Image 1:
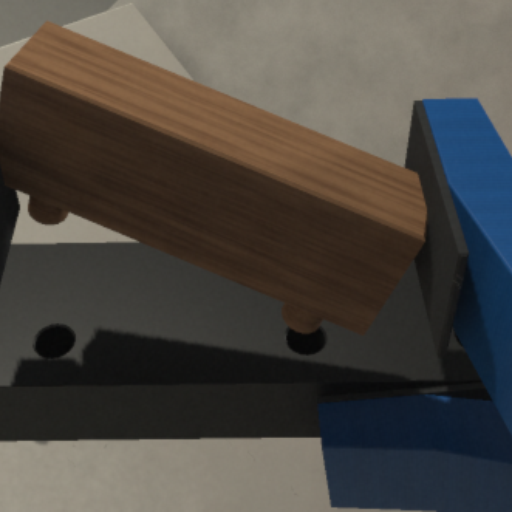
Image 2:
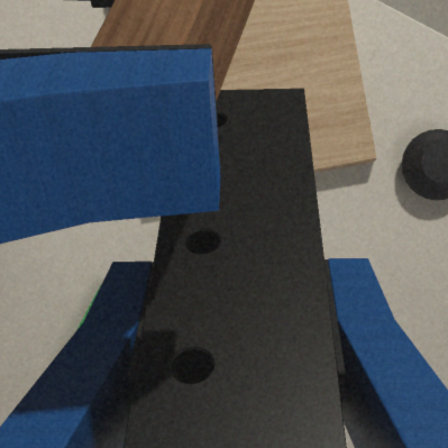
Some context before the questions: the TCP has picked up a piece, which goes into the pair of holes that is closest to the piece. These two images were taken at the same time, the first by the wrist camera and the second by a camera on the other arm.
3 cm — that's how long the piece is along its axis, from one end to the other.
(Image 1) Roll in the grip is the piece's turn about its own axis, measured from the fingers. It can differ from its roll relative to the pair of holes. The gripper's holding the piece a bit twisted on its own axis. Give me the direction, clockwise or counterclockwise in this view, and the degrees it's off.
Clockwise, 16.4°

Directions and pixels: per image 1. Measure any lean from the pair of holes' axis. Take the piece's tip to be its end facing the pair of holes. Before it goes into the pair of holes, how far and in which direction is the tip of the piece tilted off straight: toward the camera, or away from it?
3.7° away from the camera

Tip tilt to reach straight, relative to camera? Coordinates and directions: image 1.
3.7° toward the camera.

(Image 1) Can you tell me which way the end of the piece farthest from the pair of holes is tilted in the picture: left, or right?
Right

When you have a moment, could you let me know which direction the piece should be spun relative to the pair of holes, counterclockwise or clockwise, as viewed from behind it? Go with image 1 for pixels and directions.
Counterclockwise

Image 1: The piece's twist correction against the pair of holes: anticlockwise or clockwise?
The twist correction is anticlockwise.

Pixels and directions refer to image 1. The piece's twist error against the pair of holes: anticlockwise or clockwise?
The twist error is clockwise.
